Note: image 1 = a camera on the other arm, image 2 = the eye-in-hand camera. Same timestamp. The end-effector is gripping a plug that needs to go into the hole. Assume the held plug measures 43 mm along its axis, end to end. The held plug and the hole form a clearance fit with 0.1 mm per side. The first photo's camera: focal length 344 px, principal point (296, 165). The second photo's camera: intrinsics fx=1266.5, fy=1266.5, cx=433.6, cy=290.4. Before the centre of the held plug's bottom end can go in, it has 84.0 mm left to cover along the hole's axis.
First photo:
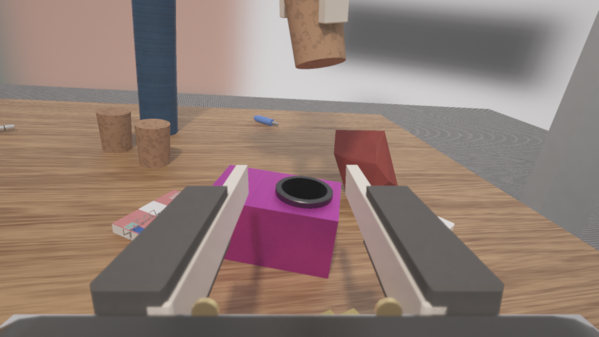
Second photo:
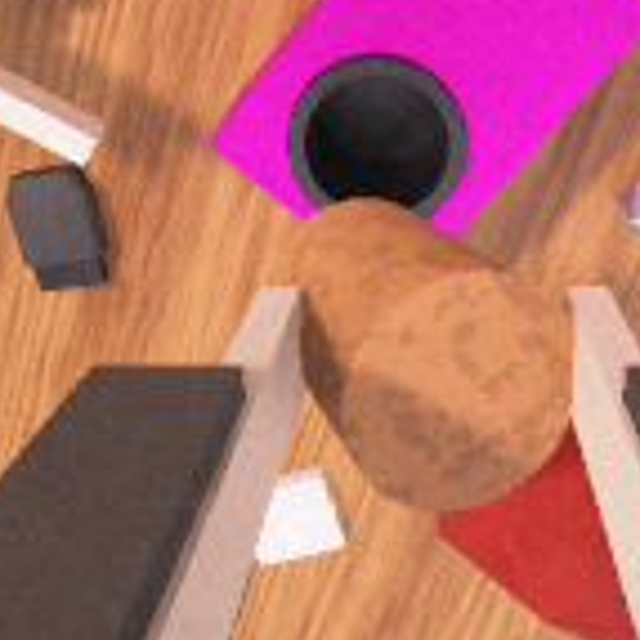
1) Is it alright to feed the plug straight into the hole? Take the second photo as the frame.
Not yet. Swing the plug's rear end 21 degrees to the left and 5 degrees away from the viewer, pivoting on its leading end. Then guide it straight in.
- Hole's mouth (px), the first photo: (304, 188)
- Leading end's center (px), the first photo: (320, 63)
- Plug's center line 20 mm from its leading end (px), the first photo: (316, 29)
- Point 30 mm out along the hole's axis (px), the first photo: (309, 147)
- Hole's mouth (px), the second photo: (377, 147)
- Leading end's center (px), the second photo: (358, 290)
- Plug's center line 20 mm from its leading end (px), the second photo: (402, 333)
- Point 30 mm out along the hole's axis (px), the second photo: (371, 188)
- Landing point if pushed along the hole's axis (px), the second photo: (376, 147)
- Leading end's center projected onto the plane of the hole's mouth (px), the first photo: (304, 188)
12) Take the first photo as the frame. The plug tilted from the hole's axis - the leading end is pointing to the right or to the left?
Right
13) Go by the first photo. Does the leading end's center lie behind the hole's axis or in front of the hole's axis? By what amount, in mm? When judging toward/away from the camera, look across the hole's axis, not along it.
0.0 mm
